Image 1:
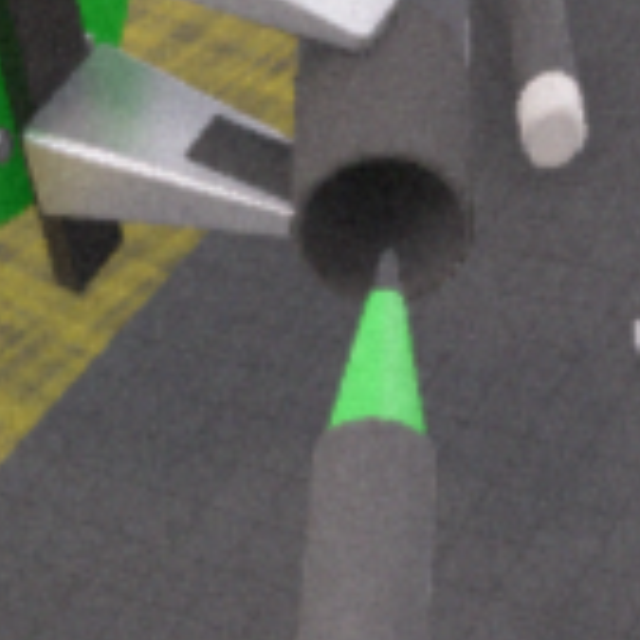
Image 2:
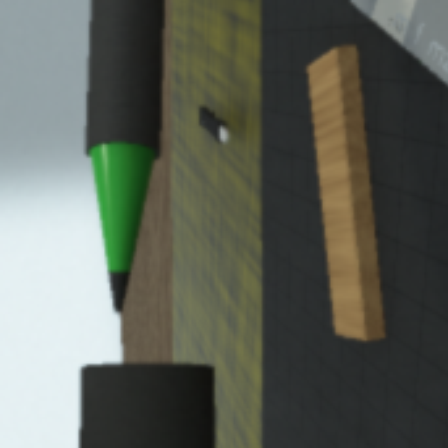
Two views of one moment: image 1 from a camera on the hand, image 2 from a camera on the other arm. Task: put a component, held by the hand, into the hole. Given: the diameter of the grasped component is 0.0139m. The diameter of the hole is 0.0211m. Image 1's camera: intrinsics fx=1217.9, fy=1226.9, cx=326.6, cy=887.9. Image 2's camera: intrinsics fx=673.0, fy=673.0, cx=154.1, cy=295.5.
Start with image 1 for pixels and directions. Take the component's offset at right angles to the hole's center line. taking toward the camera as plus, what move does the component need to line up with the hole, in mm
-5.3 mm

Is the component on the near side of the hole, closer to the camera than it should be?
Yes

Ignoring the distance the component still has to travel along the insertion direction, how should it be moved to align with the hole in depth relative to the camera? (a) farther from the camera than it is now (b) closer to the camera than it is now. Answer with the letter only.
a

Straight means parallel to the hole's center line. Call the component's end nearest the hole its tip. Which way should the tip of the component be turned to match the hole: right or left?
Left

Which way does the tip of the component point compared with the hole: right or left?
Right

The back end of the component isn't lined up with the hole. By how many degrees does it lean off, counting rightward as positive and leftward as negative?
-3.2°
